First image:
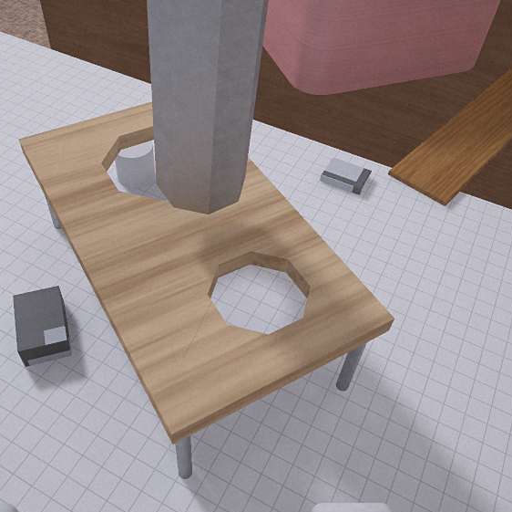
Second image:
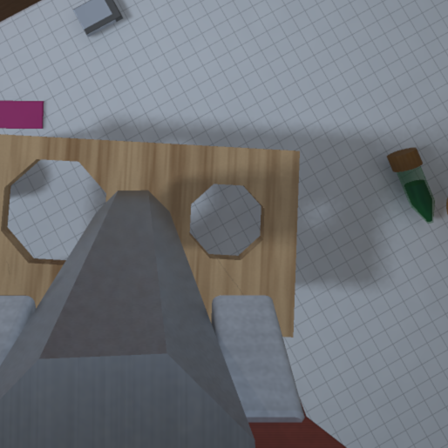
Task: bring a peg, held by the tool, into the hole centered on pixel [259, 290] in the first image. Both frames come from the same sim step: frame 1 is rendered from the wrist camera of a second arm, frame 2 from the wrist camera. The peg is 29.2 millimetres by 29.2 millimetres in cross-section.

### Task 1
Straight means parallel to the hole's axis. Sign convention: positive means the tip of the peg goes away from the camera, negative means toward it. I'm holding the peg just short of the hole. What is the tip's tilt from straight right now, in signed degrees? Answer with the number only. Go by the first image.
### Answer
4
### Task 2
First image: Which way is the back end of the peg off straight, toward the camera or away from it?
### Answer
Toward the camera, by 4°.
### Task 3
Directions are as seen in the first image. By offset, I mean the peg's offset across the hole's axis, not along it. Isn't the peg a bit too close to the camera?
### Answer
No
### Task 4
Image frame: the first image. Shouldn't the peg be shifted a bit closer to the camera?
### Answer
Yes
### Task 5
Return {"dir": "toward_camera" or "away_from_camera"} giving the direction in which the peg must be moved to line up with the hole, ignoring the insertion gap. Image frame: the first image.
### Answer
{"dir": "toward_camera"}
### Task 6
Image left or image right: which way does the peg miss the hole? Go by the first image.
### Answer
Image left
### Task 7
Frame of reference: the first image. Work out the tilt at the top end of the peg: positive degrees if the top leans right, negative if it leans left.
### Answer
+2°
